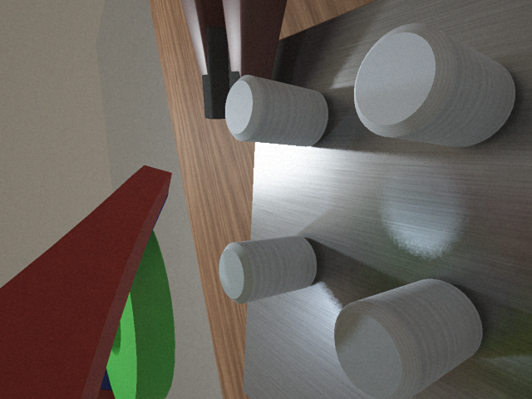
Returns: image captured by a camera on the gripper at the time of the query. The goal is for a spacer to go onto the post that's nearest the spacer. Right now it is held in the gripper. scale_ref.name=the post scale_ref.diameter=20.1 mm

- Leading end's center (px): (141, 298)
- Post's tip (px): (230, 273)
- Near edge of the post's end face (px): (243, 271)
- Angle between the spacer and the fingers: 58.2°
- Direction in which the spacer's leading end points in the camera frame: [0.81, -0.07, 0.58]
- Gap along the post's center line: 29.2 mm
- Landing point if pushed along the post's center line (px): (234, 279)
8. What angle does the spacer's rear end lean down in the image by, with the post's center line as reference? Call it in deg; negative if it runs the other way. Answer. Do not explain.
2.4
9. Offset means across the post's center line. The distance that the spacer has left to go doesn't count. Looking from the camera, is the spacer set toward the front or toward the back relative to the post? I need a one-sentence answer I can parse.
It is set toward the front.
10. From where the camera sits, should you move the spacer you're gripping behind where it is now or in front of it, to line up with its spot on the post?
Behind
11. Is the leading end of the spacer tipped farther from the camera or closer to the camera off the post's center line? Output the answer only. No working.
Closer
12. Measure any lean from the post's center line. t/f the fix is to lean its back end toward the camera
true
